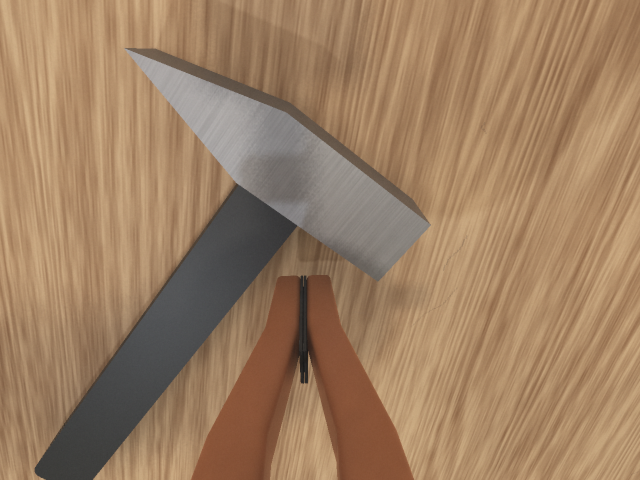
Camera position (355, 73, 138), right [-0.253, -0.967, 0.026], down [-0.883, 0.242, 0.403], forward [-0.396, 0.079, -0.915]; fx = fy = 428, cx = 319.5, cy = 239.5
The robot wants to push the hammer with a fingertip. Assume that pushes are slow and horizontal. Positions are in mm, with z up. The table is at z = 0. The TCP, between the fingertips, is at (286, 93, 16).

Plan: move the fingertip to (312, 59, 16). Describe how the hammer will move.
It slides, and turns counterclockwise by about 35° (seen from above).
